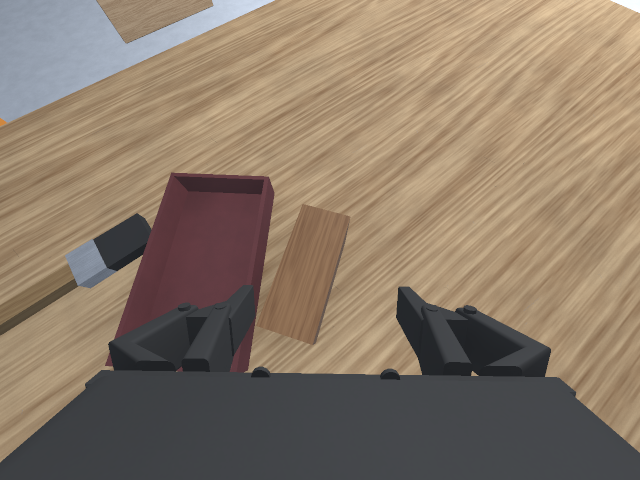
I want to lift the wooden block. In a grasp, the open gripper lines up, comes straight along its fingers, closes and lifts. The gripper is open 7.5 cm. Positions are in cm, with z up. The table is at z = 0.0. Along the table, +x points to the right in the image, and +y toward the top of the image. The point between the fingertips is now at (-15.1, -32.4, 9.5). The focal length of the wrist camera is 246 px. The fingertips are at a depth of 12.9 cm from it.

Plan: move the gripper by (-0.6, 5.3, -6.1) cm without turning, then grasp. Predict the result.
It's held firmly, and lifts cleanly.

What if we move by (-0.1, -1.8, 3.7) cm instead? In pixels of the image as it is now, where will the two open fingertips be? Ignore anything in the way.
(218, 337) and (427, 340)

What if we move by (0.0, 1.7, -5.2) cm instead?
(275, 288) and (375, 289)

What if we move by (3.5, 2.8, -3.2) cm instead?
(321, 265) and (430, 266)

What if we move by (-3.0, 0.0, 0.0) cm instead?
(198, 301) and (339, 302)
